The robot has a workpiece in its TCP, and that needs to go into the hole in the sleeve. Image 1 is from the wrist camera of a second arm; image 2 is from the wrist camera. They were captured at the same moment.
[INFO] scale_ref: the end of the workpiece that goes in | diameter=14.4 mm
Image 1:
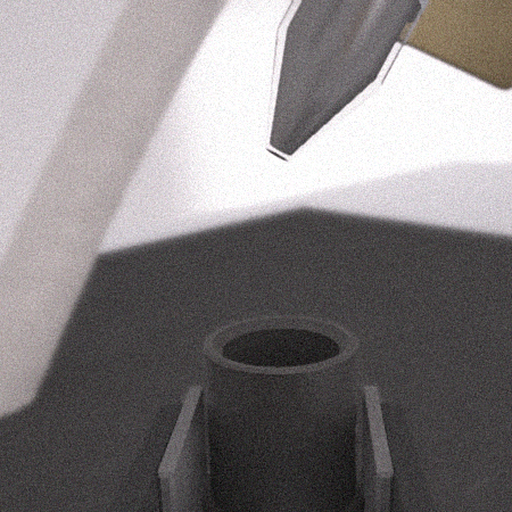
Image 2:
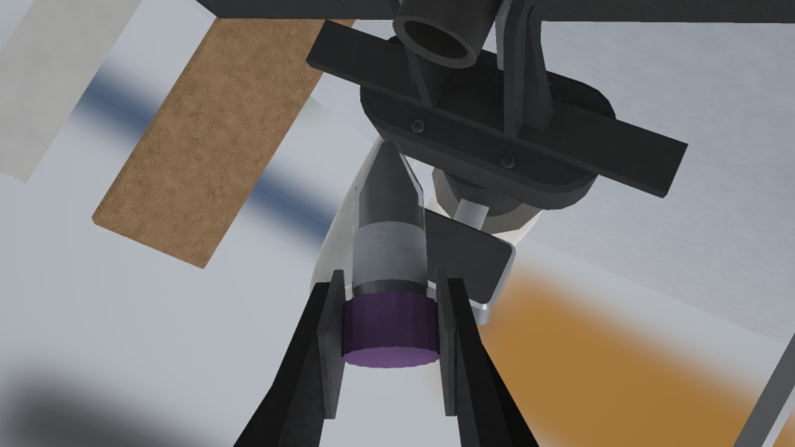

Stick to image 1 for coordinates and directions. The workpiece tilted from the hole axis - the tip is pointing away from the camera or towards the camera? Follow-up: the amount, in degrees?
Towards, 17°

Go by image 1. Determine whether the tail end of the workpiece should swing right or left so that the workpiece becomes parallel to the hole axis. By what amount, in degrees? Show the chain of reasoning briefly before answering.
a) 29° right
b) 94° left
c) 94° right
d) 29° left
Tip at (276,155)
10 mm back along its center line: (316,82)
If it were straight, that would be at (275,68)
The difference has a component of 41.7 px right
At about 8.45 px/mm, that's 41.7 / 8.45 = 4.9 mm
Its tail end leans asin(4.9 / 10) = 29° that way, so its tip points left
Answer: d
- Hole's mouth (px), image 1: (280,340)
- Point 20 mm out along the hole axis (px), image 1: (277,187)
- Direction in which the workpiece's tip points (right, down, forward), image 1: [-0.48, 0.88, 0.02]
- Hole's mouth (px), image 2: (433,44)
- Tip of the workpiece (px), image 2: (388,141)
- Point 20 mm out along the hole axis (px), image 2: (395,125)
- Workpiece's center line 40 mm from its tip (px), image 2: (390,321)
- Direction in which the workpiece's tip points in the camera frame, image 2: [-0.02, -0.90, 0.44]
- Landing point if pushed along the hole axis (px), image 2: (433,44)
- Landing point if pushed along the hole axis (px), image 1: (280,340)
